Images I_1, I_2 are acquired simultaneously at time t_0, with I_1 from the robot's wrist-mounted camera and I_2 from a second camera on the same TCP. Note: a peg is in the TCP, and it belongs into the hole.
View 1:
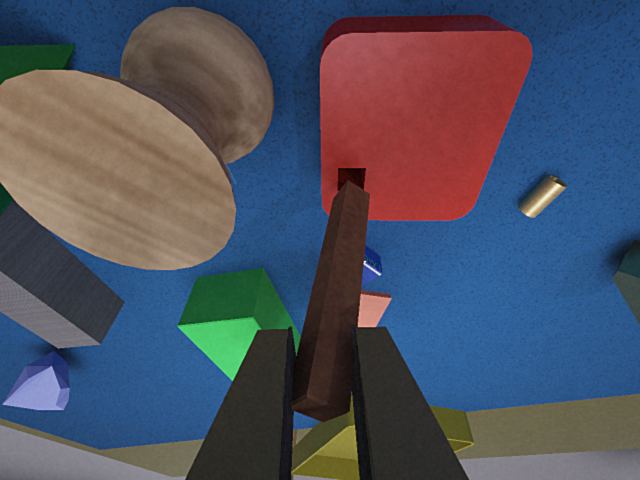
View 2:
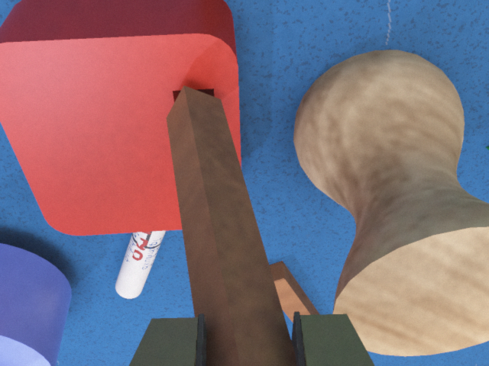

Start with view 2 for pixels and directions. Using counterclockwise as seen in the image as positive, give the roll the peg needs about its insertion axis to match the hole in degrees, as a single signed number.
31

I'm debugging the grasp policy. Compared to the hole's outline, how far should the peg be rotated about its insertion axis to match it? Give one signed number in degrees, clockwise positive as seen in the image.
-31°

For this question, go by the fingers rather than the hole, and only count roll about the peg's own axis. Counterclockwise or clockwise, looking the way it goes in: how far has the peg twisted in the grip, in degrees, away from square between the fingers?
clockwise, 32 degrees

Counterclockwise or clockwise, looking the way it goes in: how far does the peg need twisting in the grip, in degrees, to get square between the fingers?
counterclockwise, 32 degrees

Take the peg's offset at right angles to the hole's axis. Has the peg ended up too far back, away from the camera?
No

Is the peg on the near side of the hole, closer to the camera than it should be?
Yes

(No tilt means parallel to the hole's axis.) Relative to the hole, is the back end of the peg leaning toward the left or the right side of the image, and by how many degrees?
Toward the right side, 8 degrees

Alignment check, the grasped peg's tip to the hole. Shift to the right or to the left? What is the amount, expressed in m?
right, 0.0004 m
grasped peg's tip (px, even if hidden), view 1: [351, 195]
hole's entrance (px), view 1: [351, 179]
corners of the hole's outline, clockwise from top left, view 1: [338, 167], [366, 167], [363, 190], [337, 190]
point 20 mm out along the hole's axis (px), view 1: [354, 216]
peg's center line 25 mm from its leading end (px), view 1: [343, 245]
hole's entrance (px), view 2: [194, 106]
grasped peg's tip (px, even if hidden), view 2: [193, 107]
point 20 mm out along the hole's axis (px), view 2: [193, 162]
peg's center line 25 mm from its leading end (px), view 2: [209, 184]
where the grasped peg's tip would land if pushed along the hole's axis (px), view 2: [193, 95]
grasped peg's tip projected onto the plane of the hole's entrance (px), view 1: [351, 187]

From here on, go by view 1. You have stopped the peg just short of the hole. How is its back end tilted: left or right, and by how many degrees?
Left, 8°

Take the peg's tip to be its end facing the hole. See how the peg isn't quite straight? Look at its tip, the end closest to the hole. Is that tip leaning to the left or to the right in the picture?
Right
